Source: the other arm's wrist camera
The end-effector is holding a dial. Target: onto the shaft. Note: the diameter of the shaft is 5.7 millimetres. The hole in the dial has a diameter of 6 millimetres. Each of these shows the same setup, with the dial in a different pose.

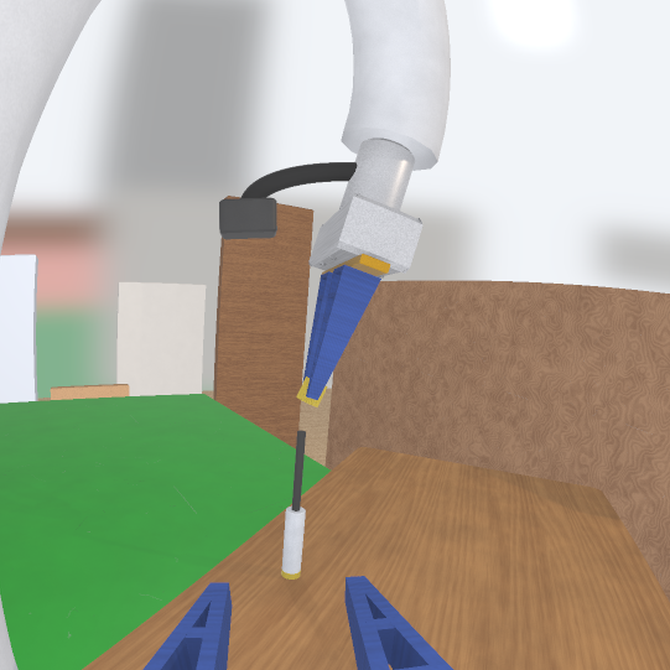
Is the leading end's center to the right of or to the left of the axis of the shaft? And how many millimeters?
2.2 mm right

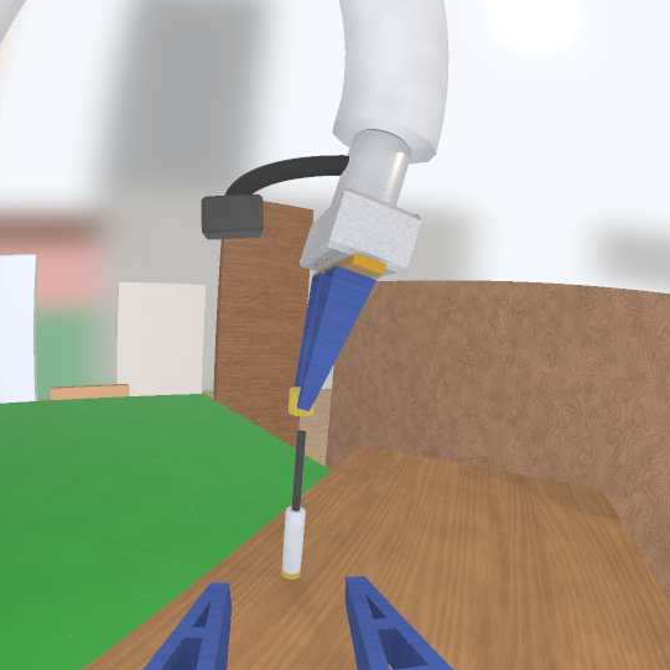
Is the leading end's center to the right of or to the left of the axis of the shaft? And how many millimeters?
1.2 mm left
